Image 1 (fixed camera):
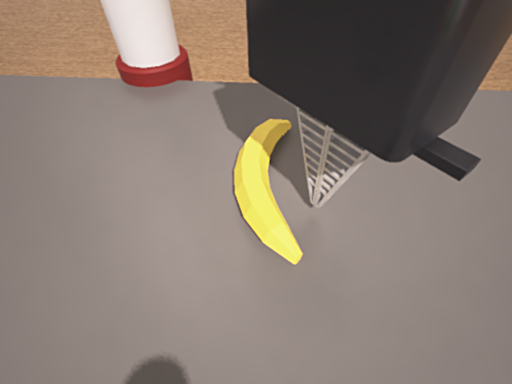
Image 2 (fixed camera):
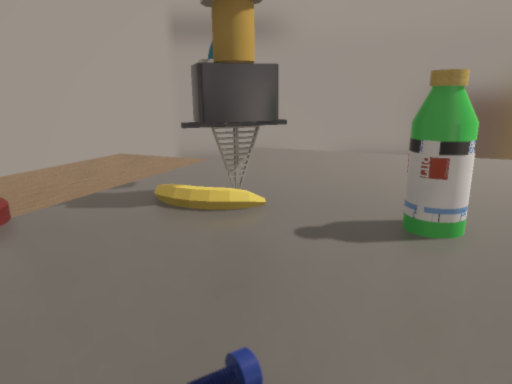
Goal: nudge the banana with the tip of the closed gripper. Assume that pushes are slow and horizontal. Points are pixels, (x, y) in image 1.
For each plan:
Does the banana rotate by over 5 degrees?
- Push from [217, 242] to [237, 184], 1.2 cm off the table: No.
